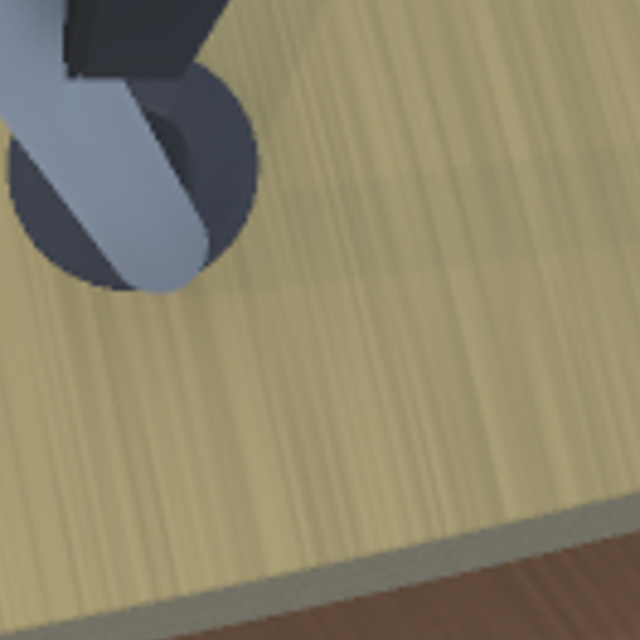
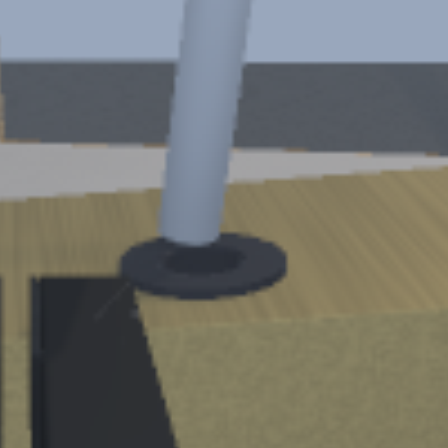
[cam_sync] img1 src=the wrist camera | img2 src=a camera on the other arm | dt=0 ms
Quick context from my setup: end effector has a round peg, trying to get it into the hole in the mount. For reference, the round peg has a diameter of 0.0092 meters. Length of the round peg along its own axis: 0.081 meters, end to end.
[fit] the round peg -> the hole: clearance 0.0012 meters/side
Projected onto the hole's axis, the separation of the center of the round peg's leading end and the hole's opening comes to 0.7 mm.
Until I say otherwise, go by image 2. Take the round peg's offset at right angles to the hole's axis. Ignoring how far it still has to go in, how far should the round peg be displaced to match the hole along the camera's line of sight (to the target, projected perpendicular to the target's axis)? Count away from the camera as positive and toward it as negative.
-8.5 mm
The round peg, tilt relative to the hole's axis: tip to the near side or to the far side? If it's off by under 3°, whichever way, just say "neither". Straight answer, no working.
neither
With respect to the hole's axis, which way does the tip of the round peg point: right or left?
Left
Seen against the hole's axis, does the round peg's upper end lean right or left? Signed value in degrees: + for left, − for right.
-8.1
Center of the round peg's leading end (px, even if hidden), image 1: (160, 247)
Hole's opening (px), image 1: (132, 164)
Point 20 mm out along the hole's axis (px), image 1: (125, 100)
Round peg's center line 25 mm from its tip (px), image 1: (112, 174)
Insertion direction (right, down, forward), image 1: [0.12, 0.29, 0.95]
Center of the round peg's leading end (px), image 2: (187, 235)
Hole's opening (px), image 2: (201, 259)
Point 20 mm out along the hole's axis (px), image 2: (199, 122)
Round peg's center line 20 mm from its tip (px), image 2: (205, 103)
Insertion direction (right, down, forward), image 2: [0.07, 0.91, 0.41]
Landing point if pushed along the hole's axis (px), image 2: (188, 240)
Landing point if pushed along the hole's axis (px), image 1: (160, 249)
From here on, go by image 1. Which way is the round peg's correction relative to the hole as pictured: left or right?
Left
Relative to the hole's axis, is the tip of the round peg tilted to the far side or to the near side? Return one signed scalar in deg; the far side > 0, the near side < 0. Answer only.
-1.0
